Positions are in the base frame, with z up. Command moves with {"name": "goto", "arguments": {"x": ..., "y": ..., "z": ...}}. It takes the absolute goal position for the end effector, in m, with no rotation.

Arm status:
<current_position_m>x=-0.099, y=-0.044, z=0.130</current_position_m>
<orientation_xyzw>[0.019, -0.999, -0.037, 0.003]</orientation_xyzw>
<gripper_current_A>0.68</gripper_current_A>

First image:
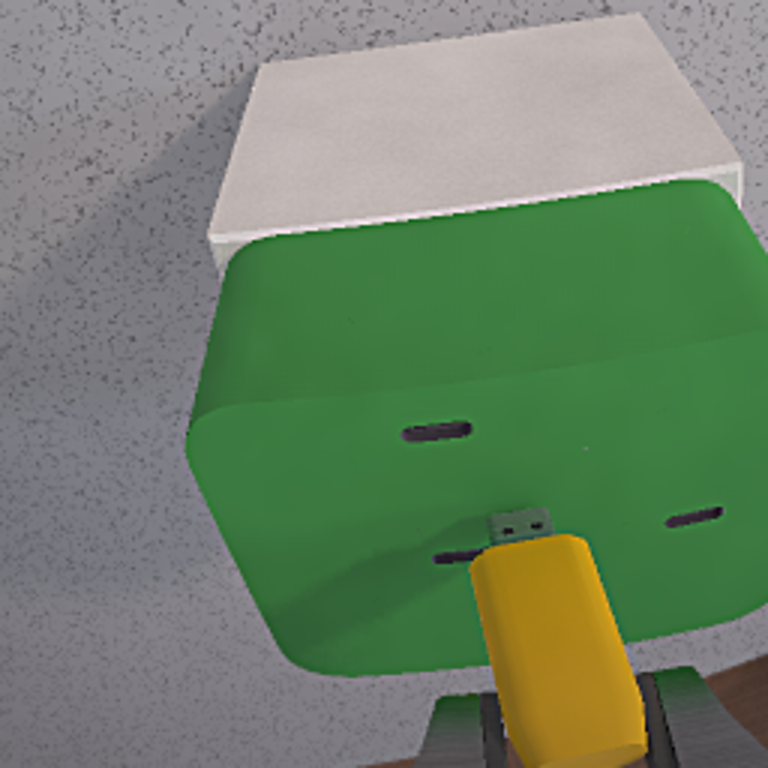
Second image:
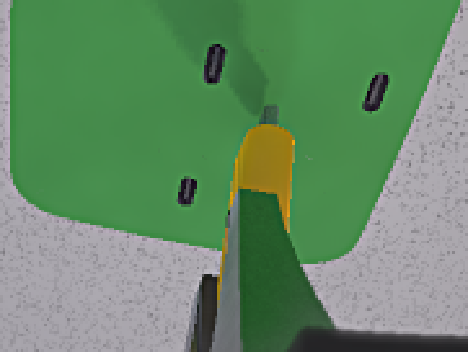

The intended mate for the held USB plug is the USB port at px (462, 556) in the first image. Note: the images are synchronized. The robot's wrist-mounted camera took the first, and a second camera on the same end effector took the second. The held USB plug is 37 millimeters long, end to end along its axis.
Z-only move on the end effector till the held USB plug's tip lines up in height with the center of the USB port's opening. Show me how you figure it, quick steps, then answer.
Now at x=-0.099, y=-0.044, z=0.130
Move by x=0.000, y=0.000, z=-0.002
x: -0.099 + 0.000 = -0.099
y: -0.044 + 0.000 = -0.044
z: 0.130 - 0.002 = 0.128
So: {"name": "goto", "arguments": {"x": -0.099, "y": -0.044, "z": 0.128}}
